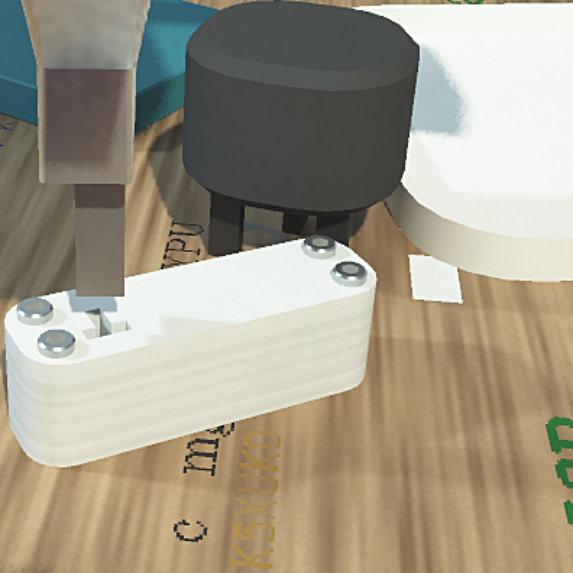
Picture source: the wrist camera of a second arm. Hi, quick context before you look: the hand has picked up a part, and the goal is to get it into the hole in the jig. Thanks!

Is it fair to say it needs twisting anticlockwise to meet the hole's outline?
Yes
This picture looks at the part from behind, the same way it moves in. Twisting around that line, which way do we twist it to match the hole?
Counterclockwise.
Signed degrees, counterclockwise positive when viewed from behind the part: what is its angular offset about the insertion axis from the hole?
-22
